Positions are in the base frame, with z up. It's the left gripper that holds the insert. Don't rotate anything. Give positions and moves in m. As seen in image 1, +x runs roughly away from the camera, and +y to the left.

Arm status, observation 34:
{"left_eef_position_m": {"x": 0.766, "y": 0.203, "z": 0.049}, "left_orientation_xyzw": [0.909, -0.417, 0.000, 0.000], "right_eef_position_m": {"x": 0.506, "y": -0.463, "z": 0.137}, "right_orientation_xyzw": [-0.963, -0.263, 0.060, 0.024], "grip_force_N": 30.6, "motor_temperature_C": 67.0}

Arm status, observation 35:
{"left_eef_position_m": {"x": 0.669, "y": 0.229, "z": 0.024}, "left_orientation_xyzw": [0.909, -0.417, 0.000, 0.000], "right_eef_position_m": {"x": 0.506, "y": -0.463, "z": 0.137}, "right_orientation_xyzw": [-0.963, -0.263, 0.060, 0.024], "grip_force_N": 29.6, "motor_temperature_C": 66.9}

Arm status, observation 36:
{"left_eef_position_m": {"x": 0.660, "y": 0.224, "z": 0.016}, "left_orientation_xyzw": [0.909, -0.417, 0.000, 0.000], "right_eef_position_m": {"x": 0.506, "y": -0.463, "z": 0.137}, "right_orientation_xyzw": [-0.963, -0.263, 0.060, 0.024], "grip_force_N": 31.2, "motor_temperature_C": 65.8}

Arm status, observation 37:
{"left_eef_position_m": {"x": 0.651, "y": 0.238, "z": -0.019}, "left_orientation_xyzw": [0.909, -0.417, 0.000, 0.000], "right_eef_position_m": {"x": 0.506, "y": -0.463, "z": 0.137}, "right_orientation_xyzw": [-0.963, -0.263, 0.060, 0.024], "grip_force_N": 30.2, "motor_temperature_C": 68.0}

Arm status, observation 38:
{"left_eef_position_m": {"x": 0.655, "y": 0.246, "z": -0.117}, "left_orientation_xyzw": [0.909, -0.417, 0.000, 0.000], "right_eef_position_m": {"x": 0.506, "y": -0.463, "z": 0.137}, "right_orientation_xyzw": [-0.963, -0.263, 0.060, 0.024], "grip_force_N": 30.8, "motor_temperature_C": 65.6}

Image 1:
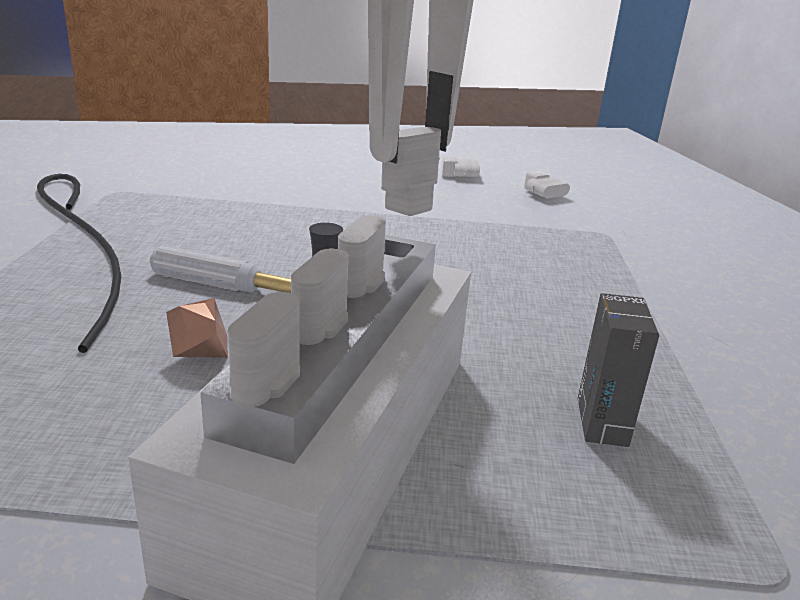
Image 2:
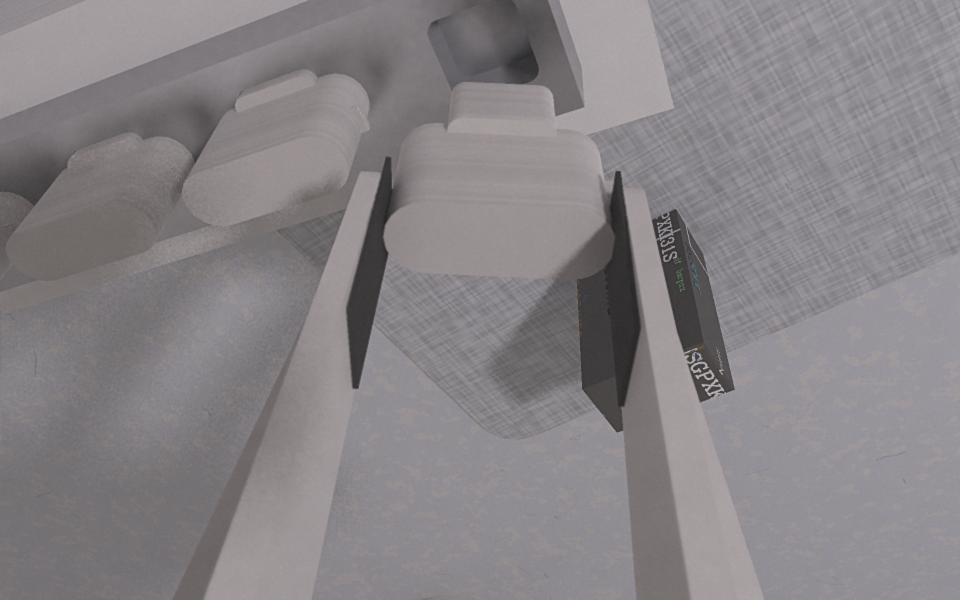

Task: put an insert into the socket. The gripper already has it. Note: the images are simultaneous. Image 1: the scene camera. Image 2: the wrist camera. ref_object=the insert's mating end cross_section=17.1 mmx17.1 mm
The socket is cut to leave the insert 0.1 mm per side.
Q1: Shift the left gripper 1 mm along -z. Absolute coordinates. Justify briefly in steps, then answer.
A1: Now at {"x": 0.655, "y": 0.246, "z": -0.117}
Move by {"x": 0.000, "y": 0.000, "z": -0.001}
x: 0.655 + 0.000 = 0.655
y: 0.246 + 0.000 = 0.246
z: -0.117 - 0.001 = -0.118
=> {"x": 0.655, "y": 0.246, "z": -0.118}
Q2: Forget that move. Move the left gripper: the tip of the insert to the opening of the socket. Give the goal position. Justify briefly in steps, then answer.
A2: Now at {"x": 0.655, "y": 0.246, "z": -0.117}
Move by {"x": 0.001, "y": 0.006, "z": -0.020}
x: 0.655 + 0.001 = 0.656
y: 0.246 + 0.006 = 0.252
z: -0.117 - 0.020 = -0.137
=> {"x": 0.656, "y": 0.252, "z": -0.137}
